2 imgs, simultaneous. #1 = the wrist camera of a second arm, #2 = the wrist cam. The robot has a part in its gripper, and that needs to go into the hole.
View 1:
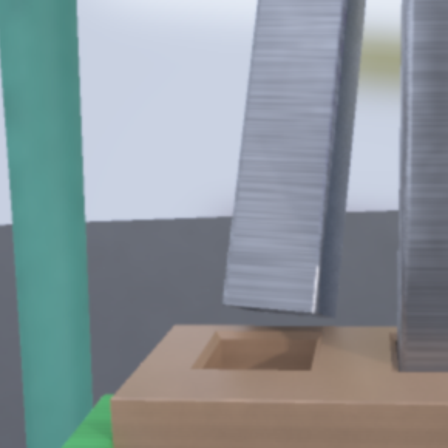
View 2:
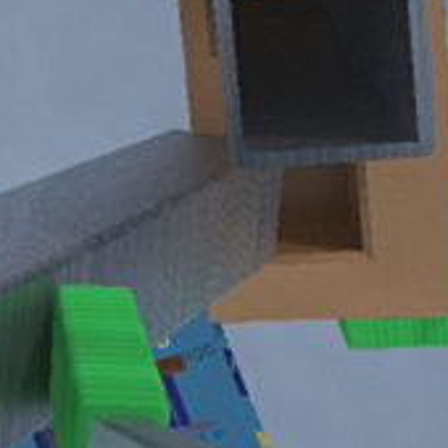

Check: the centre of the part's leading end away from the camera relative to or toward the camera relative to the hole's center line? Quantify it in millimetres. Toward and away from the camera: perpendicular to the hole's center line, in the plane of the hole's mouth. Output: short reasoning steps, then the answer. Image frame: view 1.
View 1: tip at (281, 311), hole at (262, 349)
View 2: tip at (219, 194), hole at (295, 198)
Let g be the gap along the axis, d the offset away from view 1's camera, and s the offset to the right in view 1
s ≈ 4.1 mm
In view 1 it looks 7.7 mm out along the axis: 0.95 g + 0.32 d = 7.7
In view 2 it looks -11.6 mm across the axis (right is positive): -1.0 d + 0.02 s = -11.6
Solving: g = 4.2 mm, d = 11.7 mm
Answer: 11.7 mm away
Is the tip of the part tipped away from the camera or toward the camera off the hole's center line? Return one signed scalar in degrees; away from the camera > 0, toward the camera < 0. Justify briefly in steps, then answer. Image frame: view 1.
If it were straight, the part would be seen about 74° from end-on
It's seen about 92° from end-on
Its rear end leans 92 - 74 = 18° away from the camera, so its tip points toward the camera
Answer: -18
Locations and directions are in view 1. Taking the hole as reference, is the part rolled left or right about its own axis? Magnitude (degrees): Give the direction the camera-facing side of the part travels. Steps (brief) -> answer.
Across its tip, its midline runs from (236, 307) to (327, 316)
Matched to the hole, that would run from (234, 307) to (328, 316)
So it's rolled about 10° left
Answer: 10 degrees left
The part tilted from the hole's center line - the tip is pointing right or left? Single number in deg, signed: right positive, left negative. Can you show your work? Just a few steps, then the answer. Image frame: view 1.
Tip at (281, 311)
50 mm back along its center line: (305, 84)
If it were straight, that would be at (275, 67)
The difference has a component of 31.5 px right
At about 4.8 px/mm, that's 31.5 / 4.8 = 6.6 mm
Its rear end leans asin(6.6 / 50) = 8° that way, so its tip points left
Answer: -8
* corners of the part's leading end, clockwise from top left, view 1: (220, 304), (316, 312), (336, 318), (251, 311)
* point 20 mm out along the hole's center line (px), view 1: (259, 249)
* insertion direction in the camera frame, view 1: [0.01, 0.98, 0.21]
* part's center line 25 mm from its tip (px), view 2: (164, 223)
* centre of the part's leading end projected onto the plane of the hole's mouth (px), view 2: (219, 188)
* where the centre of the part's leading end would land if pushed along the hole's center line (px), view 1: (281, 330)
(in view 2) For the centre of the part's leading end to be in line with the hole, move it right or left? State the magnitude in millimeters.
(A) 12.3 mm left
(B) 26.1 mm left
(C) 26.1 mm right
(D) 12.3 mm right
D
